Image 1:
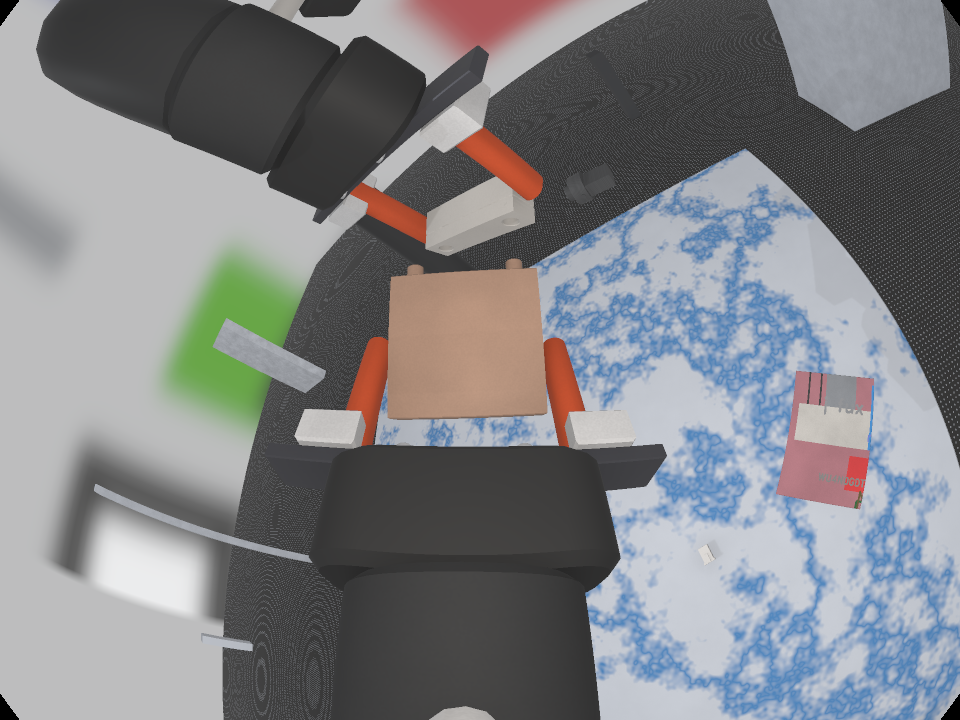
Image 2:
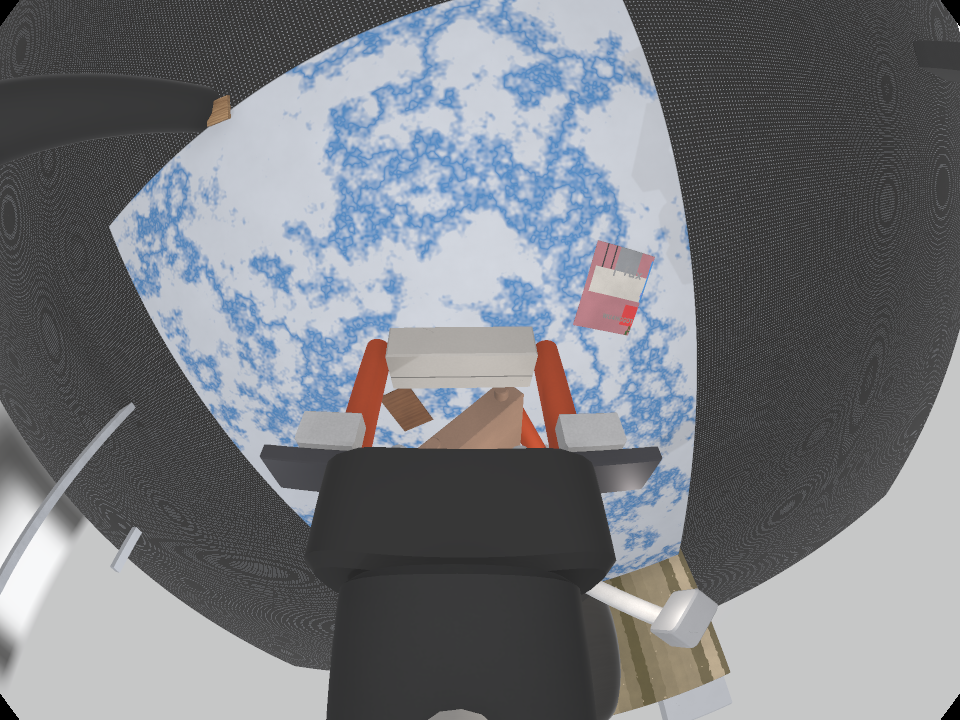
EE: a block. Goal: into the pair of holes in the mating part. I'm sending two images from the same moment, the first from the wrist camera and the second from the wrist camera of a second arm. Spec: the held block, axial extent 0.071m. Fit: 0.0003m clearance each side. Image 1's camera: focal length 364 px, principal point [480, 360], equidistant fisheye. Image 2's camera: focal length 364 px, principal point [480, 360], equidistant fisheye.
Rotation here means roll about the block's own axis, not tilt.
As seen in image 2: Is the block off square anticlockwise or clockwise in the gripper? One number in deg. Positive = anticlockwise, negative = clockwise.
-5
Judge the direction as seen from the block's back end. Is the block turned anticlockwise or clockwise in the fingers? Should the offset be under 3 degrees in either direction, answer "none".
Anticlockwise
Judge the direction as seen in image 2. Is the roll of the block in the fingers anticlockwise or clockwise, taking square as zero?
Clockwise
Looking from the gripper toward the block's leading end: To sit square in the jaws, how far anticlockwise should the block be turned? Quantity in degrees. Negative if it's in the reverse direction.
-5
